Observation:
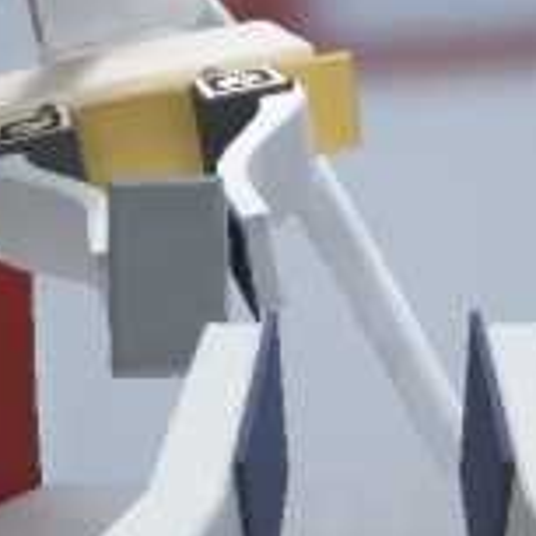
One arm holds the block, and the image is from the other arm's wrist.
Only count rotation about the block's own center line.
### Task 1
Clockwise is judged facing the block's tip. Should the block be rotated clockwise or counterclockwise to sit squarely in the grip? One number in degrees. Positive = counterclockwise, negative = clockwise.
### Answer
13
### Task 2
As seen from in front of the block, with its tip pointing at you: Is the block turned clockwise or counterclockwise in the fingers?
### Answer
Clockwise
